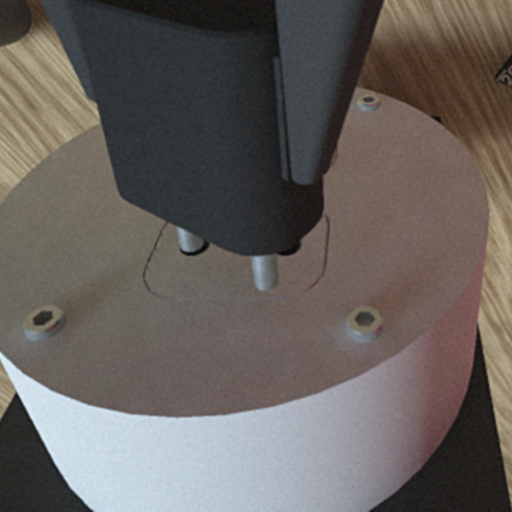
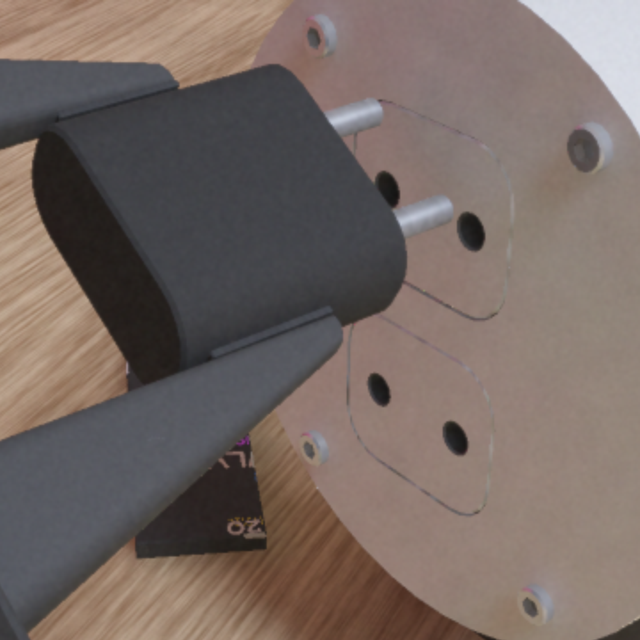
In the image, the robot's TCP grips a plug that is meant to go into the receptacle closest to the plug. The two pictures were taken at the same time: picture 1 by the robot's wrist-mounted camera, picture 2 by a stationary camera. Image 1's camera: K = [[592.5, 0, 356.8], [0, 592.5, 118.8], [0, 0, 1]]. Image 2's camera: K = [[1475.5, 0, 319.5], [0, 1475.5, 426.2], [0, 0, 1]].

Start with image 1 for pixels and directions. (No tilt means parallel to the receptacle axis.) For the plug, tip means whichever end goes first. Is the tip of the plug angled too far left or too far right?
Too far left
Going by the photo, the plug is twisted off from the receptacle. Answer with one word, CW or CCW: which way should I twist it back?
CCW
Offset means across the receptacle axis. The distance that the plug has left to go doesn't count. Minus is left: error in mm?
-3 mm
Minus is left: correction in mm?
3 mm
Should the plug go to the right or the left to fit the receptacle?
It should go to the right.
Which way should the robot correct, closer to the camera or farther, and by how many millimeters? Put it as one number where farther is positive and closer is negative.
+9 mm
